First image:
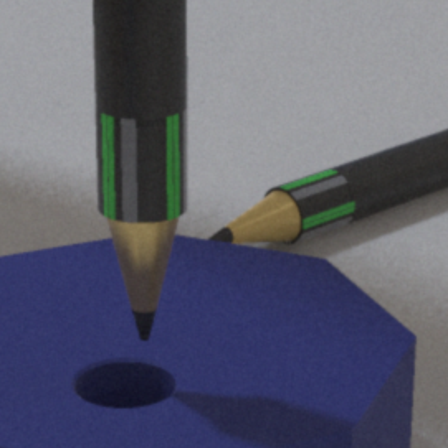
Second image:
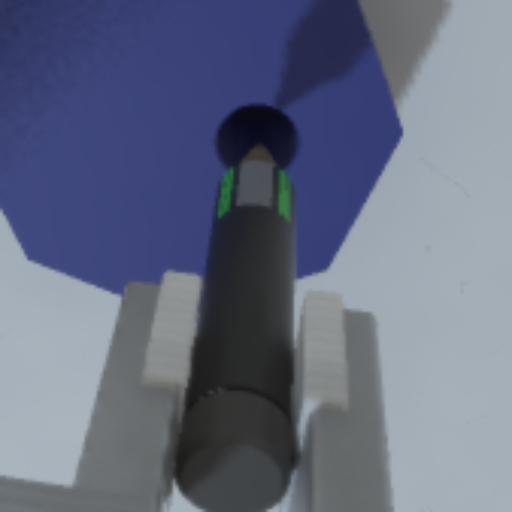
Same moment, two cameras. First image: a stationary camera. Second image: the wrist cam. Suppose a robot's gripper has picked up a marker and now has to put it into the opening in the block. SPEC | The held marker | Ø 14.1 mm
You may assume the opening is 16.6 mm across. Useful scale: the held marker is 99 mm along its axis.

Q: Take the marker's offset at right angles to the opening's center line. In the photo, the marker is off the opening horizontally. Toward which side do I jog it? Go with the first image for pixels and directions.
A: The left side
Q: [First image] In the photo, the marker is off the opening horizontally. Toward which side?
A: The right side
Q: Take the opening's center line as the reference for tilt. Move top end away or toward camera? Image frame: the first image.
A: toward
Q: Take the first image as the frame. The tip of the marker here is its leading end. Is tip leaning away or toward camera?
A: toward
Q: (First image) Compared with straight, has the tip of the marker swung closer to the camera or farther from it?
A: closer
